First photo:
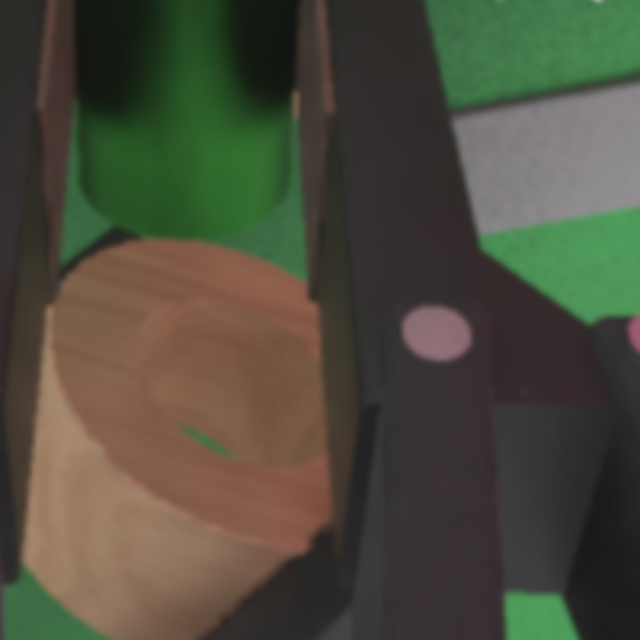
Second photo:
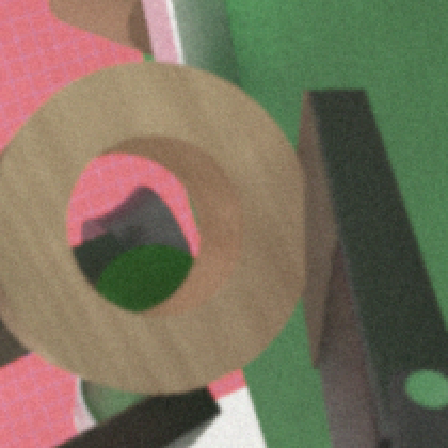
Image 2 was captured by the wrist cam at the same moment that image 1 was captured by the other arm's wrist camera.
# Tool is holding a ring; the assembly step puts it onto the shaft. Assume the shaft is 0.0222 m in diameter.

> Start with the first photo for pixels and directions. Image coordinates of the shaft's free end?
(184, 173)
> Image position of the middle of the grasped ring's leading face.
(240, 379)
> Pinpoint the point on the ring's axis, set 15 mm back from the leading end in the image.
(190, 468)
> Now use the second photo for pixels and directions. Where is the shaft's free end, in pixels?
(158, 304)
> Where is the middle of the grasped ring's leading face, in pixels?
(122, 234)
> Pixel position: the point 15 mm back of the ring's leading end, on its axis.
(147, 227)
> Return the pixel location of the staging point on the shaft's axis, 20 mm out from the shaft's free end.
(169, 264)
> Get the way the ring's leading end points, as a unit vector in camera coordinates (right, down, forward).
[-0.21, 0.09, 0.97]
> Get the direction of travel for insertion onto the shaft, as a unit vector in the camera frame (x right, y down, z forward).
[-0.03, 0.40, 0.92]
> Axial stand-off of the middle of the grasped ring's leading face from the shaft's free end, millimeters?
24.3 mm
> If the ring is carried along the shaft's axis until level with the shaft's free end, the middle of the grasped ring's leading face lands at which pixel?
(114, 287)
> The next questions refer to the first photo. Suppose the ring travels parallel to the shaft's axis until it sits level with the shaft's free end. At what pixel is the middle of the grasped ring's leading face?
(247, 203)
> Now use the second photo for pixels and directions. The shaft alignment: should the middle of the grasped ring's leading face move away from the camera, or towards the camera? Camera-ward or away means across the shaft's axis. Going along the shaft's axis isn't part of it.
towards
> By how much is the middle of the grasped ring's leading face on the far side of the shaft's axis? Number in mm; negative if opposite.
1.5
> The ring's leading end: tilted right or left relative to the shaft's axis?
left
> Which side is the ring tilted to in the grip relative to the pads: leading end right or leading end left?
left
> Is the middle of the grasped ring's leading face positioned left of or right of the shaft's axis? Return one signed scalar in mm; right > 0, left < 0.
-8.0
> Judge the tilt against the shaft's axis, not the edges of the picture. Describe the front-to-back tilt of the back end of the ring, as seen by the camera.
Leaning toward the camera
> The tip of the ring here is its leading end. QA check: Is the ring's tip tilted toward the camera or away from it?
The tip is tilted 16° away from the camera.
